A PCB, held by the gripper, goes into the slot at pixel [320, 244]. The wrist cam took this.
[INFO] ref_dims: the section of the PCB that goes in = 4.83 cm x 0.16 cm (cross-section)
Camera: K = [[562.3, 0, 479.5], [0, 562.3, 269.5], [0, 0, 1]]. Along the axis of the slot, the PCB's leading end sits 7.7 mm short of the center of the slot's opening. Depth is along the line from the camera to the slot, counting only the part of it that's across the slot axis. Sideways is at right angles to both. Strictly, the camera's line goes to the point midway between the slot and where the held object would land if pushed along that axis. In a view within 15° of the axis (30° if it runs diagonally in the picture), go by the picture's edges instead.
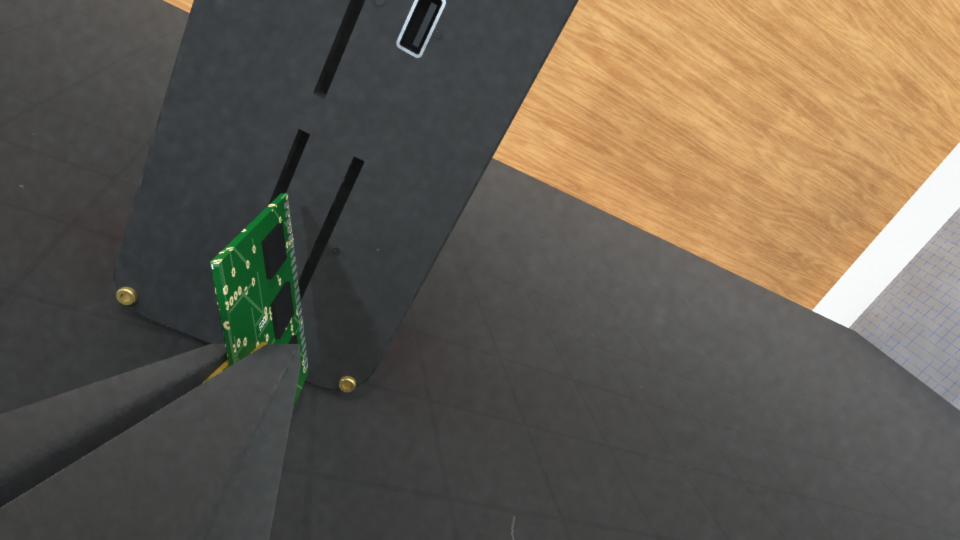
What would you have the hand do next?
Twist the PCB 27° clockwise, as seen from its back end. Shift the PCB 10.1 mm towards the camera. Then push it straight in.
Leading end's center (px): (296, 287)
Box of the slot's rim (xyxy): [281, 156, 364, 321]
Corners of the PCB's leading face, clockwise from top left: (281, 195), (288, 195), (308, 369), (302, 369)
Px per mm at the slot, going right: 4.1
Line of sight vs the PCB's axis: 29°
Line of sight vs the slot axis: 26°
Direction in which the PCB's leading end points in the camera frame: [-0.05, -0.39, 0.92]
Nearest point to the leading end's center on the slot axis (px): (313, 255)
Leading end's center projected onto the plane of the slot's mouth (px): (303, 274)
